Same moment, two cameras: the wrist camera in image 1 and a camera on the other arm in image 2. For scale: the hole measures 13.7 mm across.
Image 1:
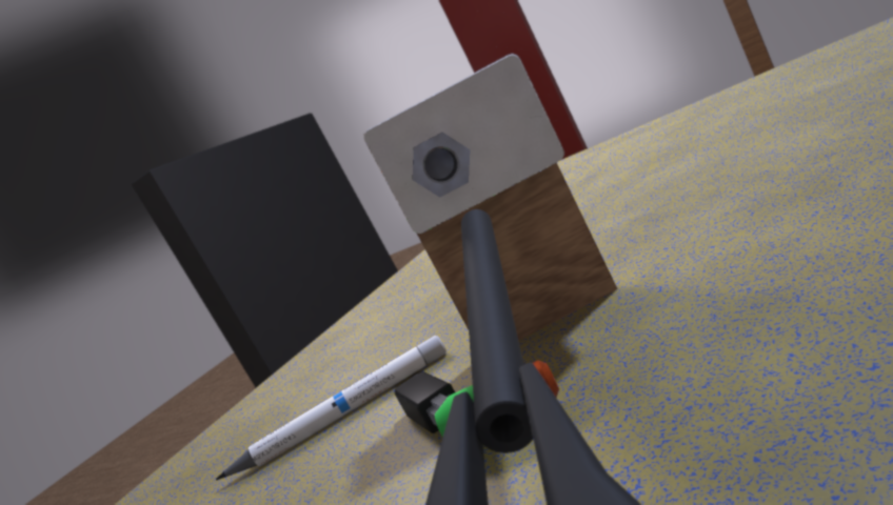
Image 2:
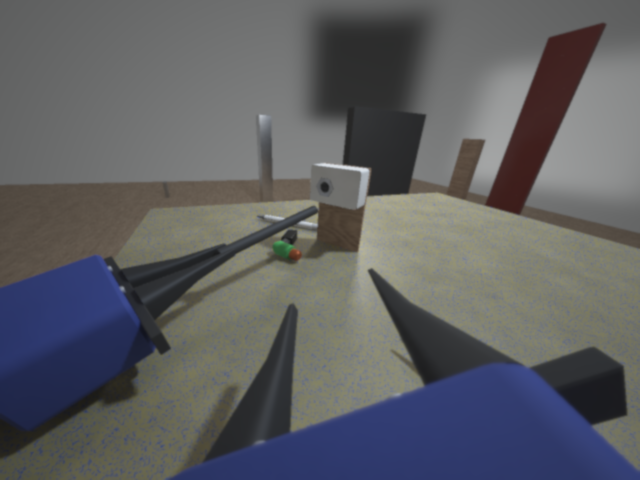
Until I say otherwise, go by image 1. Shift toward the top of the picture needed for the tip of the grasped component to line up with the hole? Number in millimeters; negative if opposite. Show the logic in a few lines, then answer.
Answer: Tip at (476, 224), hole at (441, 165)
Gap along the axis ≈ 22.6 mm
Pushed straight in, it lands at (470, 218)
Its miss has a component of 53.2 px toward the bottom of the picture
Scale that way ≈ 2.4 px/mm
Offset = 53.2 / 2.4 = 22.2 mm
Final answer: 22.2
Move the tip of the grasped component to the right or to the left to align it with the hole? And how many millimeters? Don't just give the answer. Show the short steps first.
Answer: Tip at (476, 224), hole at (441, 165)
Gap along the axis ≈ 22.6 mm
Pushed straight in, it lands at (470, 218)
Its miss has a component of 29.4 px to the right
Scale that way ≈ 2.39 px/mm
Offset = 29.4 / 2.39 = 12.3 mm
Final answer: 12.3 mm left
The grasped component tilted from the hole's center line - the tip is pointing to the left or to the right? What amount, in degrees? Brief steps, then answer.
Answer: Tip at (476, 224)
50 mm back along its center line: (483, 270)
If it were straight, that would be at (493, 242)
The difference has a component of 9.9 px to the left
At about 3.18 px/mm, that's 9.9 / 3.18 = 3.1 mm
Its tail end leans asin(3.1 / 50) = 4° that way, so its tip points to the right
Final answer: 4 degrees right
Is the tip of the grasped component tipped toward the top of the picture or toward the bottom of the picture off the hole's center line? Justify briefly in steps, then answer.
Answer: Tip at (476, 224)
50 mm back along its center line: (483, 270)
If it were straight, that would be at (493, 242)
The difference has a component of 28.4 px toward the bottom of the picture
At about 3.15 px/mm, that's 28.4 / 3.15 = 9.0 mm
Its tail end leans asin(9.0 / 50) = 10° that way, so its tip points toward the top of the picture
Final answer: up
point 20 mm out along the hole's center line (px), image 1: (444, 166)
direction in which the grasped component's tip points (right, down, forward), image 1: [0.00, -0.33, 0.94]
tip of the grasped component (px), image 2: (314, 209)
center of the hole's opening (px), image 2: (324, 187)
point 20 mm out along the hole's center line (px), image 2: (316, 189)
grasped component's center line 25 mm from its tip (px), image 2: (301, 216)
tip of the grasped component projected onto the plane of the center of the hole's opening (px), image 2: (323, 206)
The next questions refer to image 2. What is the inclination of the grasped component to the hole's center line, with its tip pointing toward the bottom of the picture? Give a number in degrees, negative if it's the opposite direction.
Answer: -3
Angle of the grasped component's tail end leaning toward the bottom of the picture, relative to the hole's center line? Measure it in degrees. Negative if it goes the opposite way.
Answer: 3
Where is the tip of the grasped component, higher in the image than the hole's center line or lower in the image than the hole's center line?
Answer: lower
